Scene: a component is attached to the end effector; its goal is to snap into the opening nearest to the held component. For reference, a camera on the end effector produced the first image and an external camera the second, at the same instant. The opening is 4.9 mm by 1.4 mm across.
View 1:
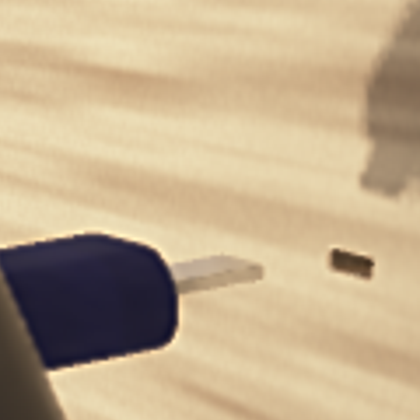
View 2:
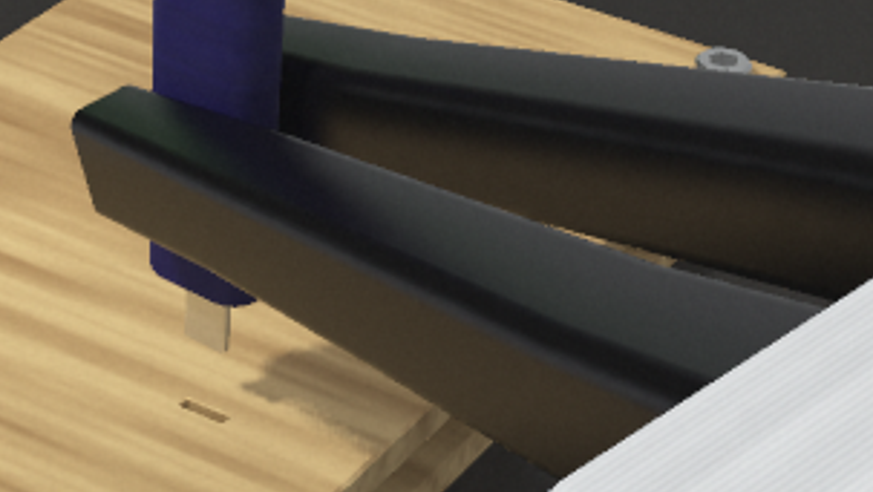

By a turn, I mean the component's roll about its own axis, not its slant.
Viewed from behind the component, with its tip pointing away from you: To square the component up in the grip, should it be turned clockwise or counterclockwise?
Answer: Clockwise

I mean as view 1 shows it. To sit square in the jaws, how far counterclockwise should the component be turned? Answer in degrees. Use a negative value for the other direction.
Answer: -17
